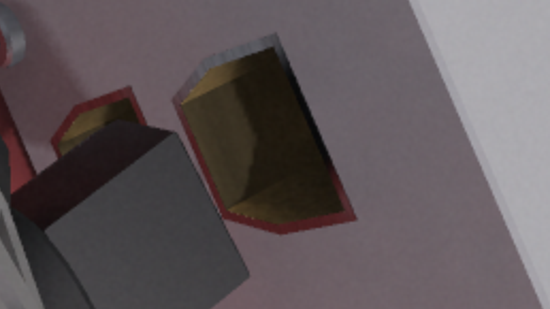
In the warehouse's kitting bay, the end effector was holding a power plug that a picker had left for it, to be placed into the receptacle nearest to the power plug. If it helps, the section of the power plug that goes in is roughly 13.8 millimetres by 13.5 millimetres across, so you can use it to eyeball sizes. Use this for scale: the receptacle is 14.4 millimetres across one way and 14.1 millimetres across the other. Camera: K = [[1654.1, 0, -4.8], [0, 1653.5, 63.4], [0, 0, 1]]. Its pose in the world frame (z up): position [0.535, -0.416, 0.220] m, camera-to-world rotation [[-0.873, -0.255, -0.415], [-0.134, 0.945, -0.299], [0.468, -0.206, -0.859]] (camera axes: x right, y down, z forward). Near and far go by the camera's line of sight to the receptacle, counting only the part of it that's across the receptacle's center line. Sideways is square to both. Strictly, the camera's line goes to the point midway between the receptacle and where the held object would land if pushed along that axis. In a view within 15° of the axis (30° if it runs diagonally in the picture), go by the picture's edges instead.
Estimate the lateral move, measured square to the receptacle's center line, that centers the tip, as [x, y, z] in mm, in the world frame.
[0.0, -0.1, 0.0]

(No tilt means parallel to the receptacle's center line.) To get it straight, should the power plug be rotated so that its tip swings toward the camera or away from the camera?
Away from the camera

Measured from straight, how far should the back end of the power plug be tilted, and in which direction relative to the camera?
12°, toward the camera

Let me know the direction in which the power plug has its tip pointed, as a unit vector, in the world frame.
[-0.67, -0.72, 0.19]

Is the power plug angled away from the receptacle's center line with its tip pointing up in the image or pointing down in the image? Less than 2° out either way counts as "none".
Up

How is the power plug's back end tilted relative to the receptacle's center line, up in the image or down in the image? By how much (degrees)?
10° down

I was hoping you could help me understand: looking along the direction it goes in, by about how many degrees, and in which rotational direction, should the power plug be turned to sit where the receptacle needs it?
14° counterclockwise

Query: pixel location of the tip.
(166, 190)

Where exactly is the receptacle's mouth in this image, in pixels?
(254, 143)

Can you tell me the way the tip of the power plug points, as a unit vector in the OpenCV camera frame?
[0.77, -0.54, 0.33]

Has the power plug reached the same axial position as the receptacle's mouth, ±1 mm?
No

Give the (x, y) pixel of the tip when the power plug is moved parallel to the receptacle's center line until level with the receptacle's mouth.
(254, 144)

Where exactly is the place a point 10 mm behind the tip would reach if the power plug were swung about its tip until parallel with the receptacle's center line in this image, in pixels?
(69, 240)
